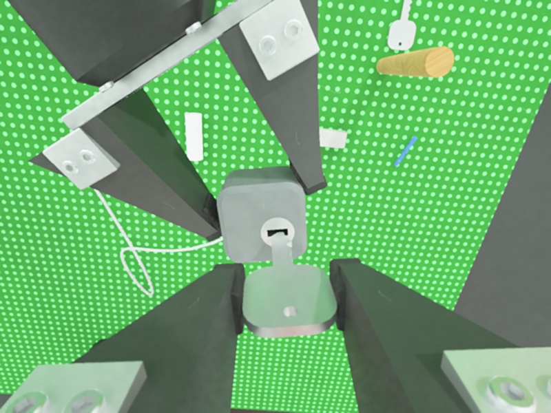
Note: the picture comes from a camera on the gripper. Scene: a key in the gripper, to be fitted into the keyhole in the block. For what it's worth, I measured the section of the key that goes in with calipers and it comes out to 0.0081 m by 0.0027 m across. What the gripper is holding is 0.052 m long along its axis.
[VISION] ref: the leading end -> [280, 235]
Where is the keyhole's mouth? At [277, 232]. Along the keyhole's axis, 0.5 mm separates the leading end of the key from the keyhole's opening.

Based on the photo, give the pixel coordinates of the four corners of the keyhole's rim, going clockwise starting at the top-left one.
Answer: [266, 229], [287, 228], [288, 235], [267, 237]

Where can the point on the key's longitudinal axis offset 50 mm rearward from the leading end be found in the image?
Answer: [291, 326]

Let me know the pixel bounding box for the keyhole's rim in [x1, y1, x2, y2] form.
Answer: [266, 228, 288, 237]

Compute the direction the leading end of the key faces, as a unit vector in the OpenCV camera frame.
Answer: [-0.05, -0.42, 0.91]

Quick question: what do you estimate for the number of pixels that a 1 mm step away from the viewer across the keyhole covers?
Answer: 2.1

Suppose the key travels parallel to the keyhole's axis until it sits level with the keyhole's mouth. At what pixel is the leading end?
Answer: [280, 234]

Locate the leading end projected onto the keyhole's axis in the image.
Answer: [277, 233]

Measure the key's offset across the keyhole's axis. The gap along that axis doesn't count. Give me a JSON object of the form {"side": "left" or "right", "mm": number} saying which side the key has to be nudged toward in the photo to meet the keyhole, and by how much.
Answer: {"side": "left", "mm": 1}

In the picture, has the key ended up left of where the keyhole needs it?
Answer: No

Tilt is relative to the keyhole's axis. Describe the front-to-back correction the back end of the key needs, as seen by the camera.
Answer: Leaning toward the camera

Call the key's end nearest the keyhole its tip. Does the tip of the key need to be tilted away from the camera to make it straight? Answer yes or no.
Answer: yes

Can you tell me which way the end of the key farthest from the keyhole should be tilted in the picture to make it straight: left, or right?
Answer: Left

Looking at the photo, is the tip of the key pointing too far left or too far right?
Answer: It's pointing too far left.

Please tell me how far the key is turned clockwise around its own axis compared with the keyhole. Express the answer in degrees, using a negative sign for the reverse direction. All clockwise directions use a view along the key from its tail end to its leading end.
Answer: 1

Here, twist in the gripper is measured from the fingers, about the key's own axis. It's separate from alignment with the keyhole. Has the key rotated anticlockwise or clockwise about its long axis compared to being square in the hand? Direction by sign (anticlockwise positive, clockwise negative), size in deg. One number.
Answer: 0
